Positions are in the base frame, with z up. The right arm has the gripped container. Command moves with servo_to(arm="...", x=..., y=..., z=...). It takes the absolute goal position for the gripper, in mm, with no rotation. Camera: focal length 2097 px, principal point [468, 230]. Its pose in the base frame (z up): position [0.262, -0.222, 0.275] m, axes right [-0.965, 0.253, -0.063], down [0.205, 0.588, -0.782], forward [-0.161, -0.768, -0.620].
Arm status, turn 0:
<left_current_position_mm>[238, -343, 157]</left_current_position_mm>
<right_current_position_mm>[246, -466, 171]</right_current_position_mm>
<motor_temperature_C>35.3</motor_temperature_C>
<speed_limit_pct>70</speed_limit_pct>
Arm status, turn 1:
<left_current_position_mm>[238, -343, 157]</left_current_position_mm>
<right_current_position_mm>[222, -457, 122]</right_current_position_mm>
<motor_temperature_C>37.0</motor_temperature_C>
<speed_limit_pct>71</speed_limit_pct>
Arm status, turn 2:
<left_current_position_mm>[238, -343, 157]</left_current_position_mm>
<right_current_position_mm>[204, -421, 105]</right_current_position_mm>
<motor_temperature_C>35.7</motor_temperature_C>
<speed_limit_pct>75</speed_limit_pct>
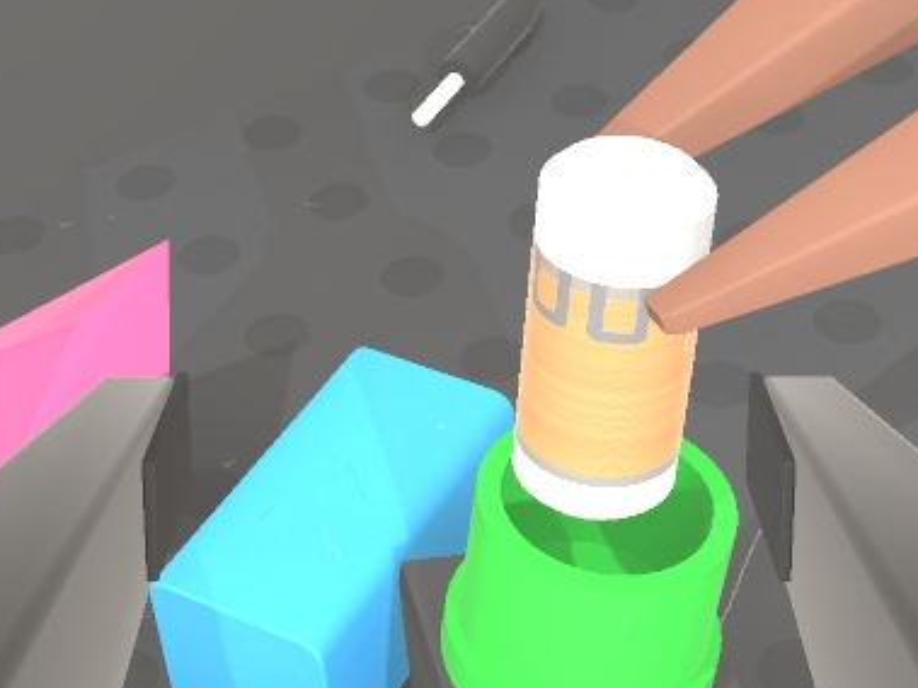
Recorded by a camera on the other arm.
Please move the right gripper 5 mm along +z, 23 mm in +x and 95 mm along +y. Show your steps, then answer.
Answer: Now at [204, -421, 105]
Move by [23, 95, 5]
x: 204 + 23 = 227
y: -421 + 95 = -326
z: 105 + 5 = 110
Final answer: servo_to(arm="right", x=227, y=-326, z=110)
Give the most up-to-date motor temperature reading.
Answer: 35.7 C
